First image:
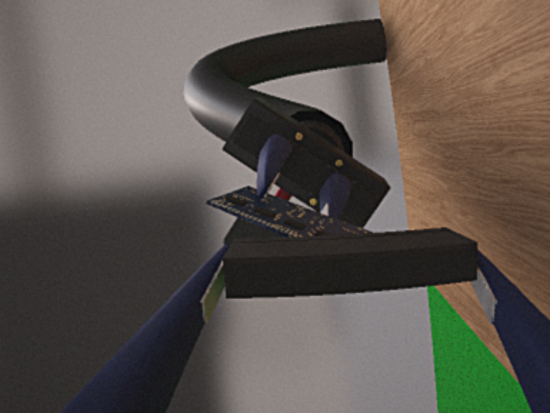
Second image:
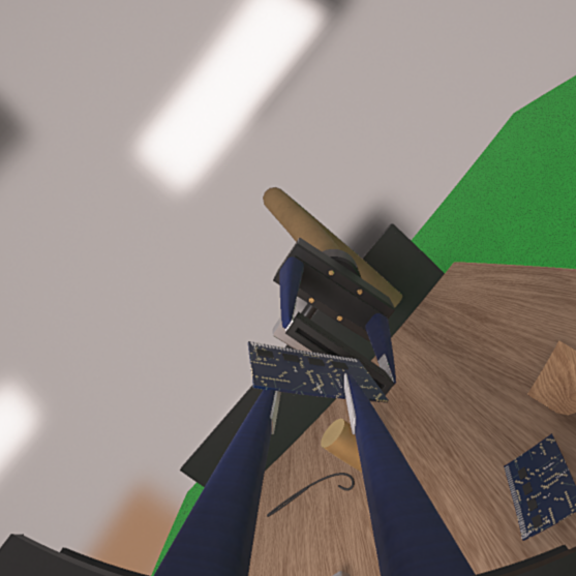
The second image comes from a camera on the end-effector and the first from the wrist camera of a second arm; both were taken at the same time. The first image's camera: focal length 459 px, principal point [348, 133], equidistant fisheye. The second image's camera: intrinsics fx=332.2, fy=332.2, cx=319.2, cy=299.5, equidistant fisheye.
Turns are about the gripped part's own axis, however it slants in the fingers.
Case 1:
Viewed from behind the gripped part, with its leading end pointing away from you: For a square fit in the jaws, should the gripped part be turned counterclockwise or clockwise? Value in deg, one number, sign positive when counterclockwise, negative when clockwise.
17
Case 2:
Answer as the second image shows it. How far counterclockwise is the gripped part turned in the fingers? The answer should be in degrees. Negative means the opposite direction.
-17
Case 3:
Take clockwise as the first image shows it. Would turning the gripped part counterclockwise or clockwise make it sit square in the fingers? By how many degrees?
clockwise, 17°
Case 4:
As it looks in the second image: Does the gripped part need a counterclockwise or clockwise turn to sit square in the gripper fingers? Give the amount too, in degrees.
counterclockwise, 17°
